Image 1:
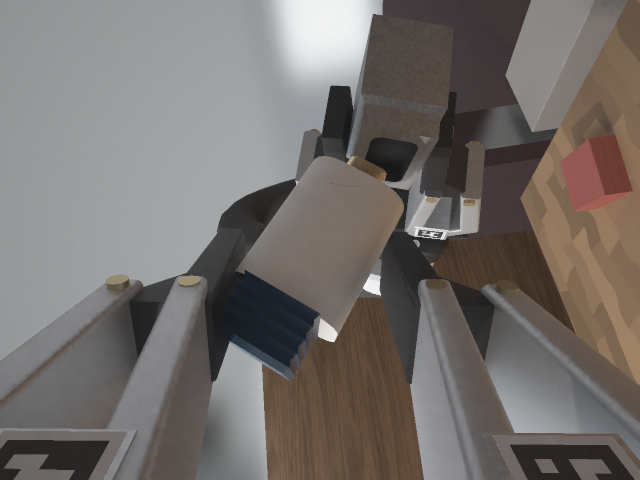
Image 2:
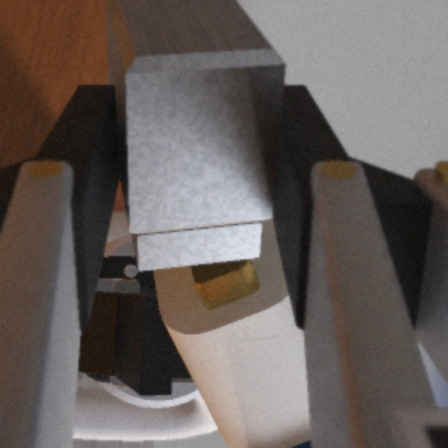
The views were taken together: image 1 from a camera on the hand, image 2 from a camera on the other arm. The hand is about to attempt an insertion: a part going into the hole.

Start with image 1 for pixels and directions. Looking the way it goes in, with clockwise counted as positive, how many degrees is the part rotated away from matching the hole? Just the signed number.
-2.4
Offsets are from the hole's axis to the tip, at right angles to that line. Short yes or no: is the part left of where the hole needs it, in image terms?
Yes
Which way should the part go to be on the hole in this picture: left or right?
right
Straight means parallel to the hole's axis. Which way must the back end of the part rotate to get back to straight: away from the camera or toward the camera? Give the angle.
Away from the camera, 2.9°
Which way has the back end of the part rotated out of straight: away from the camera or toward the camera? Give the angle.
Toward the camera, 2.9°
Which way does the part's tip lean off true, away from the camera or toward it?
Away
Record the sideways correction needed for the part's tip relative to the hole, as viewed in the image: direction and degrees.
Left, 21.1°
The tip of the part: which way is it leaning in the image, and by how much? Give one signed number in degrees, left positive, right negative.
-21.1°
